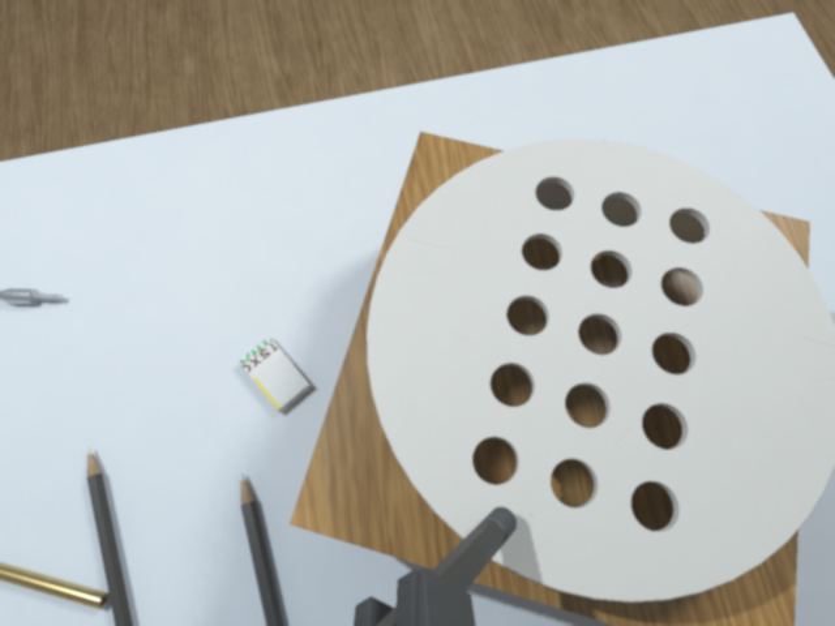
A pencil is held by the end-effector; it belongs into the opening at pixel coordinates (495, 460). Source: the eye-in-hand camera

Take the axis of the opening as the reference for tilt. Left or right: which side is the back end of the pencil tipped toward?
Left
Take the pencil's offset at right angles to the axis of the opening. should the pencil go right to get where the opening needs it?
no
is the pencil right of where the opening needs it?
yes
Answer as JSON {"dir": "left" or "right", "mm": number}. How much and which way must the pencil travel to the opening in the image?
{"dir": "left", "mm": 1.3}
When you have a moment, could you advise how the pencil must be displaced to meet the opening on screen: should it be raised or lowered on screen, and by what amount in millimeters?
Raised, 18.5 mm
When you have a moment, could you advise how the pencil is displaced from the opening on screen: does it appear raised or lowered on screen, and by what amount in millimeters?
Lowered, 18.5 mm
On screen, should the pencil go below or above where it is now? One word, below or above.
above
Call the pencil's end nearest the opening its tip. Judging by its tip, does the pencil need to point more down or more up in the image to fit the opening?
down
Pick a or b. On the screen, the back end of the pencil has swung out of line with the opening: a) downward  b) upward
a
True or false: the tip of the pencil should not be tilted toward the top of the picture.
True
